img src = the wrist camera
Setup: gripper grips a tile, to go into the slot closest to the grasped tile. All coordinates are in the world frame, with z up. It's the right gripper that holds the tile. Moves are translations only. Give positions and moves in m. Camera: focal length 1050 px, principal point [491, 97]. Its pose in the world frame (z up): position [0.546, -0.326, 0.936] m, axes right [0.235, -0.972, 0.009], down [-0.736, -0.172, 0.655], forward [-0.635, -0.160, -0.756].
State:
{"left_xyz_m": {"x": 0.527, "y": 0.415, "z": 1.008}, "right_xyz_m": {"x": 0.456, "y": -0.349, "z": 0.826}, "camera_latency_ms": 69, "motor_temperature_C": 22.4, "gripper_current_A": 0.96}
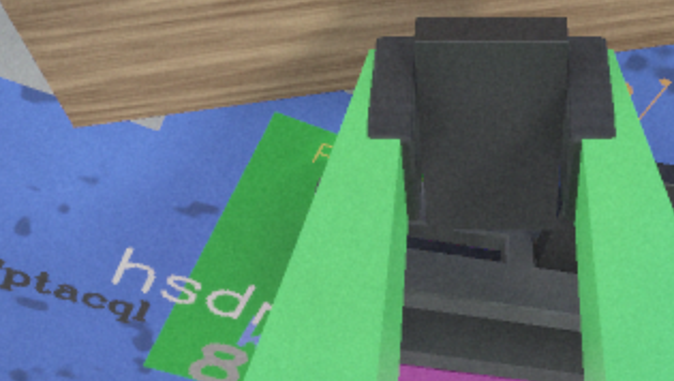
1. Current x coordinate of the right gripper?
0.456 m
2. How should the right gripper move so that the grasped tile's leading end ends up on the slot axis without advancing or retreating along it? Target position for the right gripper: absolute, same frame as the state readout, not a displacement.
{"x": 0.456, "y": -0.346, "z": 0.818}
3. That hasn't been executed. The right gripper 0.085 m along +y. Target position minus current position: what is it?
{"x": 0.000, "y": 0.085, "z": 0.000}
